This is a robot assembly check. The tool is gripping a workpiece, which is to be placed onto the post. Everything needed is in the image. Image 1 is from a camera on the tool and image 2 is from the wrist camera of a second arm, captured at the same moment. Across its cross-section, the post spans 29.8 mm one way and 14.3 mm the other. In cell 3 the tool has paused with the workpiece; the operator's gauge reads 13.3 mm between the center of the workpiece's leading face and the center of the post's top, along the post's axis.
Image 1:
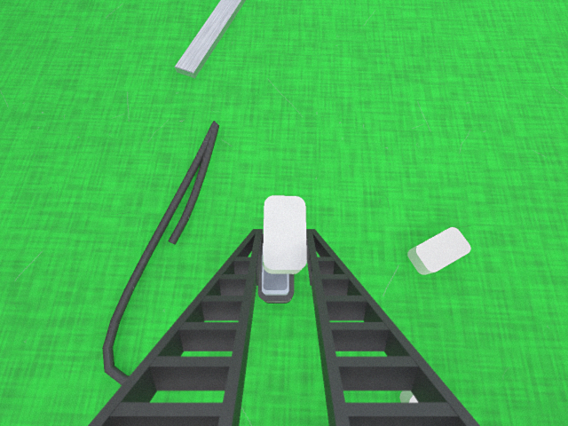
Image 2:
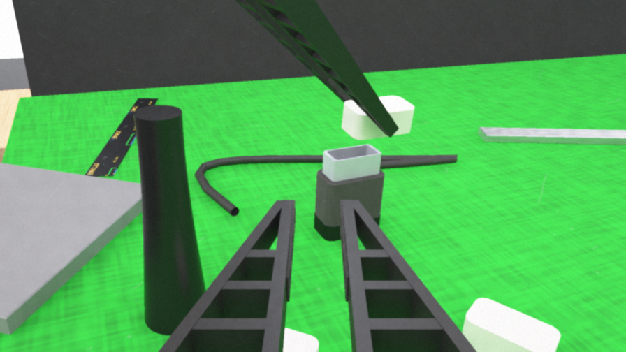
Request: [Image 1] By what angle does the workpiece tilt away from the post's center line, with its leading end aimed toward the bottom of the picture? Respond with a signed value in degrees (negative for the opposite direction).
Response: 0.0

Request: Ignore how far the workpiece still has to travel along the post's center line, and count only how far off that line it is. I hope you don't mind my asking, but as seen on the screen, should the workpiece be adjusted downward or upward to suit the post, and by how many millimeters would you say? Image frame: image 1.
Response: Downward, 11.0 mm

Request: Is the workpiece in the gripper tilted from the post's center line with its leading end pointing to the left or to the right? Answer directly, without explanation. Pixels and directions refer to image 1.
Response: left

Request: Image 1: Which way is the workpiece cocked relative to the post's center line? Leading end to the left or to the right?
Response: left

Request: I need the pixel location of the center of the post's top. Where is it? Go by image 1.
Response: (275, 264)

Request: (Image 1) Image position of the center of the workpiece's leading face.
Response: (282, 238)

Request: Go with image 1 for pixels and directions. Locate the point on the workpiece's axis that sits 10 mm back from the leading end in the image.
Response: (284, 233)

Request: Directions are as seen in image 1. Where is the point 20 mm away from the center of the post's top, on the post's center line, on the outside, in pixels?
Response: (274, 257)

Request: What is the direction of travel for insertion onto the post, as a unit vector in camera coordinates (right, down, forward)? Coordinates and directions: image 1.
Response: [0.00, 0.33, 0.94]

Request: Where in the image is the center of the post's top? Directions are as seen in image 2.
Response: (352, 152)

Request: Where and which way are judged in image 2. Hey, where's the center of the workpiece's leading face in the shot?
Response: (375, 129)

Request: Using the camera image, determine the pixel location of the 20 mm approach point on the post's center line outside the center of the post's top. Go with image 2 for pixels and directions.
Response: (355, 117)

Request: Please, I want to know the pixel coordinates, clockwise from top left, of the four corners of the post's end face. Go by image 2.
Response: (322, 151), (369, 143), (382, 153), (334, 161)

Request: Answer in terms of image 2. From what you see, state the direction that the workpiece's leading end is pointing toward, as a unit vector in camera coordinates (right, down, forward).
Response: [-0.08, 0.87, 0.49]

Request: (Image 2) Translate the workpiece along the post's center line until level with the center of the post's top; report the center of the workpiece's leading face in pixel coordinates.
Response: (373, 152)

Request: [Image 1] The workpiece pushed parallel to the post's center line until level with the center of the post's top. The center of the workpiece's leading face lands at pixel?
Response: (282, 244)
